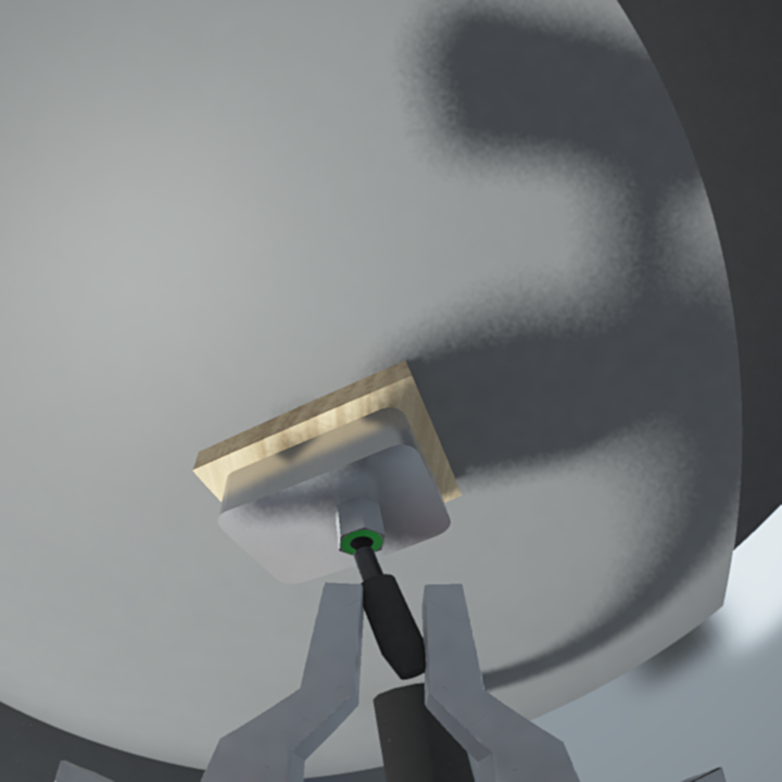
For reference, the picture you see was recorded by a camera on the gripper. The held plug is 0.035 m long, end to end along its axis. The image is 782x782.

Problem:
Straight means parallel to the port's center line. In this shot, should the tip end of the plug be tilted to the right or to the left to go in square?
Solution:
It should be tilted to the right.
